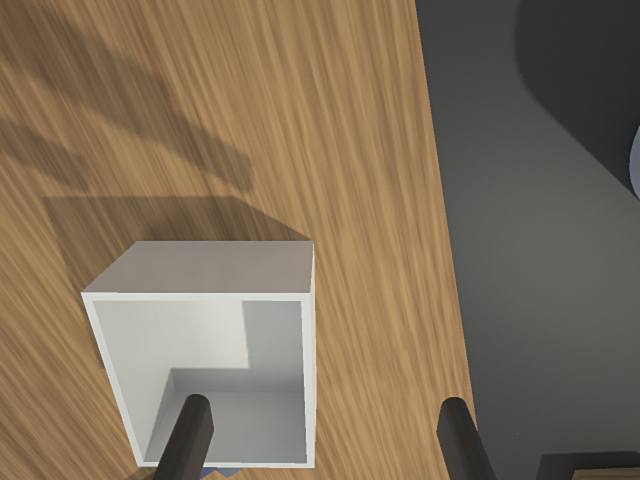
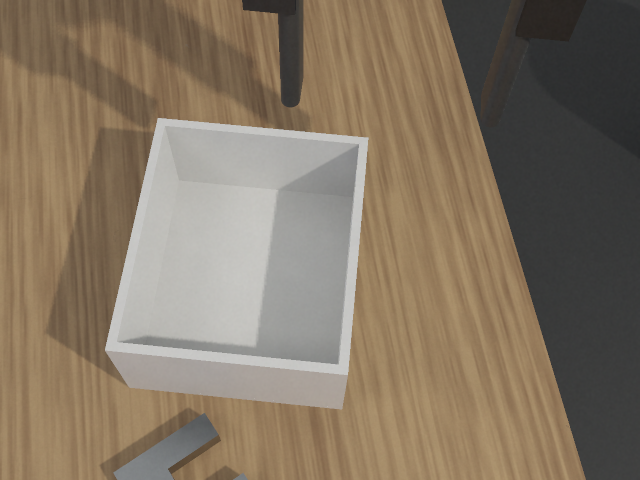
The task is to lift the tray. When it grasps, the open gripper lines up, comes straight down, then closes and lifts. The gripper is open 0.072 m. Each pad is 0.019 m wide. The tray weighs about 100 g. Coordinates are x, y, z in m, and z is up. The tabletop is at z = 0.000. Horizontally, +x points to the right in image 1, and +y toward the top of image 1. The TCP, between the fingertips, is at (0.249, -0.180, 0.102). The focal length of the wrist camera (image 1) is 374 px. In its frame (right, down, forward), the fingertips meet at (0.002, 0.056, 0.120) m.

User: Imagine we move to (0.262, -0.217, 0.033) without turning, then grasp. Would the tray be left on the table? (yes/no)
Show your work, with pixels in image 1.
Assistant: Open fingertips: (282, 353) and (419, 354)
Their height above the table: 0.033 m
Way in: clear.
The fingers overlap it by 0.020 m from their tips.
Width at the pads: 0.003 m
Once gripped, the pads press on it head-on.
Weight: about 100 g
Center of mass: (228, 346), 0.048 m horizontally from the middle of where it's gripped
The pads can hold that.
Answer: no
